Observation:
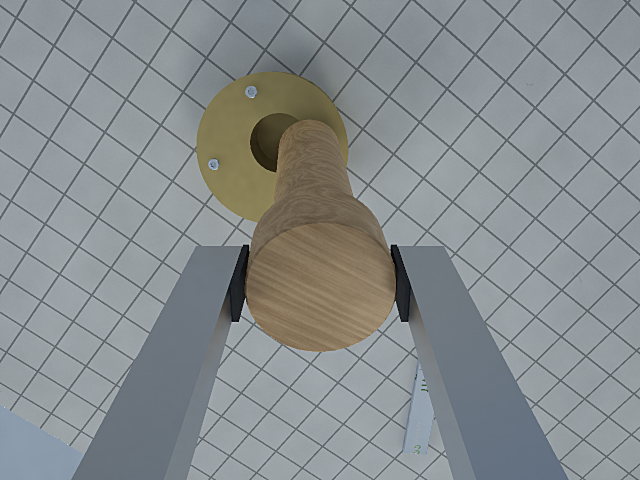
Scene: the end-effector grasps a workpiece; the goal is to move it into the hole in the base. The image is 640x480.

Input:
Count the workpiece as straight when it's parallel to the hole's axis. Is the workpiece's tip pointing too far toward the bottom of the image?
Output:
No
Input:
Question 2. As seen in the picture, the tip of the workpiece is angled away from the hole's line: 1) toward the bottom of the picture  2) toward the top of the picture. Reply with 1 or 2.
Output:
2
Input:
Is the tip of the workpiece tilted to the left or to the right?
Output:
The tip is tilted to the left.
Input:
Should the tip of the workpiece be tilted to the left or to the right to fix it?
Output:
The tip should be tilted to the right.
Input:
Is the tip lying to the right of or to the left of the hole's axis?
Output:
right
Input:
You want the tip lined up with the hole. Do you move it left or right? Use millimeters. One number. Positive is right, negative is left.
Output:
-14.6
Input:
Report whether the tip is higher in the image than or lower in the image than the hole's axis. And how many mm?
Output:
1.5 mm lower
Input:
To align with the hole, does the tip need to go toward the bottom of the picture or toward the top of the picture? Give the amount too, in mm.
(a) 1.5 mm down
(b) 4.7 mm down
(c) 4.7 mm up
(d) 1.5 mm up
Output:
d
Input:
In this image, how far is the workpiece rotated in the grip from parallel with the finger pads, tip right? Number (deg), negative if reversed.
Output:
-2
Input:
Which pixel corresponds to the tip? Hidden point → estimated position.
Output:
(309, 148)
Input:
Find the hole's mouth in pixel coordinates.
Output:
(279, 143)
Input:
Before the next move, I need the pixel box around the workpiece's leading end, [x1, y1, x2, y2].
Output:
[283, 123, 335, 173]
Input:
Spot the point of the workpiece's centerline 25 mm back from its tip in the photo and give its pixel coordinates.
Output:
(310, 165)
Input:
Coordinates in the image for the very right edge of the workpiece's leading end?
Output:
(335, 148)
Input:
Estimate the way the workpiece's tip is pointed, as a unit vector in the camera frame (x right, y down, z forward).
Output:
[-0.04, -0.44, 0.90]
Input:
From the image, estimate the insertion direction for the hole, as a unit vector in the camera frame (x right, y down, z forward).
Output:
[0.00, -0.30, 0.95]
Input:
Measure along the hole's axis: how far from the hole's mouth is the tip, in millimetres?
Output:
Can't tell exactly from nearly end-on: probably 0 to 17 mm. A side view would settle it.
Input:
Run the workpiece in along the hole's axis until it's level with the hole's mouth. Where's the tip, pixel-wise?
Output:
(309, 146)
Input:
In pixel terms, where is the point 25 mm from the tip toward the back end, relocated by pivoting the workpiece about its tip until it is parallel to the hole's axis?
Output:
(308, 156)
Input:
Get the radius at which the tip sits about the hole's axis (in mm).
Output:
14.7
